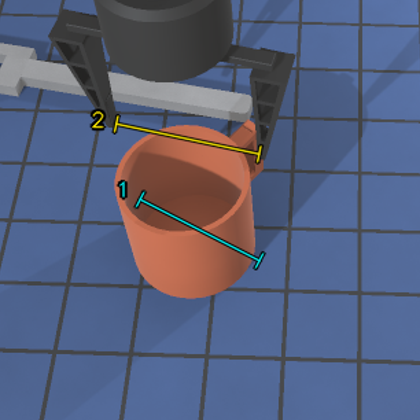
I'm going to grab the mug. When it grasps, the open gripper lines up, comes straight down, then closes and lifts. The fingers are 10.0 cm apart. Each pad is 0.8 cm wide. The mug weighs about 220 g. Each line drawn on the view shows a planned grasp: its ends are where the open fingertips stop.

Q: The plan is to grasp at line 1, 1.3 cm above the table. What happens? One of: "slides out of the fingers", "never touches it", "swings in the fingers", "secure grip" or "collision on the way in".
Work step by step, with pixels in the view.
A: Open fingertips: [140, 199] and [259, 260]
Way in: clear.
The fingers overlap it by 7.0 cm from their tips.
Width at the pads: 8.4 cm
Once gripped, the pads press on it about 10° from head-on.
Weight: about 220 g
Center of mass: [195, 213], 0.1 cm horizontally from the middle of where it's gripped
The pads can hold that.
Answer: secure grip
